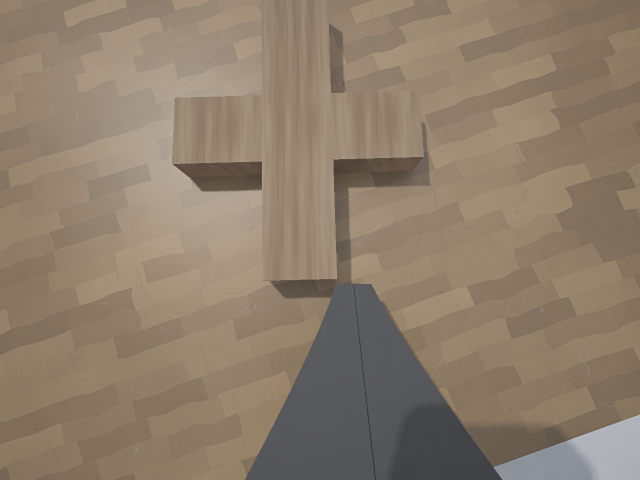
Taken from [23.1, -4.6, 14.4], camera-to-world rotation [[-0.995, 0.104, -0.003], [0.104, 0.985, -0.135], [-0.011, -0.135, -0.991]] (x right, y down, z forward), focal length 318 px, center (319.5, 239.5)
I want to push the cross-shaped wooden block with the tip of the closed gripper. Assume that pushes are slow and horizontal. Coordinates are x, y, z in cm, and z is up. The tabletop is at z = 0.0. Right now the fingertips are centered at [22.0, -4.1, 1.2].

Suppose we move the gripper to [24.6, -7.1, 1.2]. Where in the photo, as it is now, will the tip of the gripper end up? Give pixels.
[281, 225]

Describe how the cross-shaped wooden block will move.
It slides, and turns clockwise by about 20° (seen from above).
